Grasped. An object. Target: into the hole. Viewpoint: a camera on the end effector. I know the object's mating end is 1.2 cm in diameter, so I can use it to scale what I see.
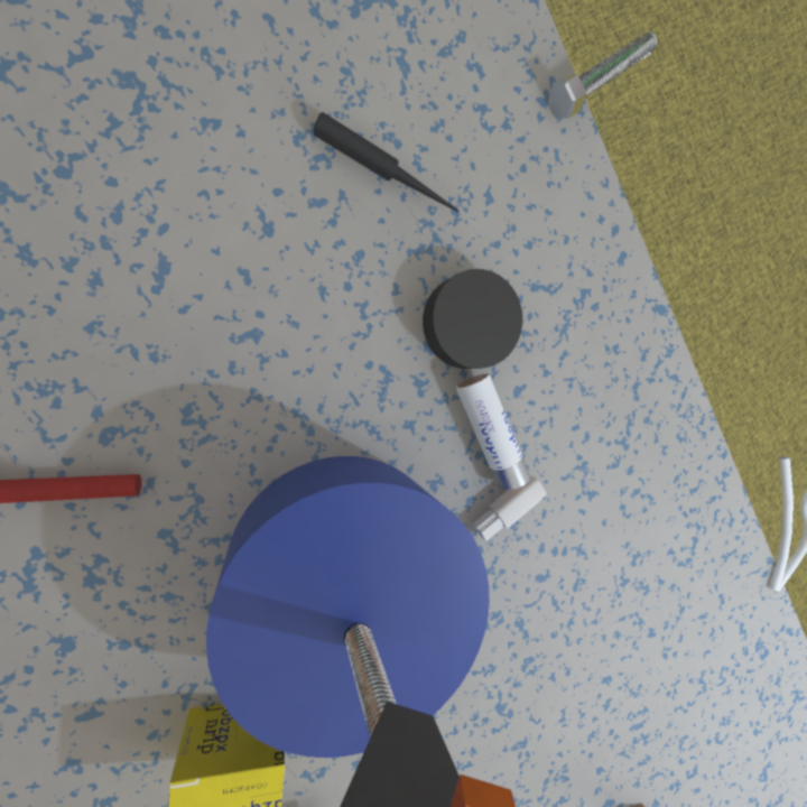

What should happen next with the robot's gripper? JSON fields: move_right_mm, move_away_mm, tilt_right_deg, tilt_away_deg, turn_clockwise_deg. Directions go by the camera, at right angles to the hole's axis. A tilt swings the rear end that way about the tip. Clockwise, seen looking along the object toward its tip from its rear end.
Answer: {"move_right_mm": -0.2, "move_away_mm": 0.2, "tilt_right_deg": 0, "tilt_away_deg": 0, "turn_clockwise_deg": 0}
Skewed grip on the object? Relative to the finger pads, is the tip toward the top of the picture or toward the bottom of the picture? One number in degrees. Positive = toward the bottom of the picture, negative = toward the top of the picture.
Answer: 0
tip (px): (357, 636)
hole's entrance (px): (357, 636)
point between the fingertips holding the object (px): (394, 757)
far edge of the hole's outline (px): (360, 648)
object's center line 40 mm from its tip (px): (378, 702)
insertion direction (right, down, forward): [-0.28, -0.09, 0.96]
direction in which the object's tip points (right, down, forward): [-0.28, -0.09, 0.95]
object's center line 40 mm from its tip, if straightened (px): (377, 703)
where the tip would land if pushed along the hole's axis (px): (357, 635)
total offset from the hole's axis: 0 mm
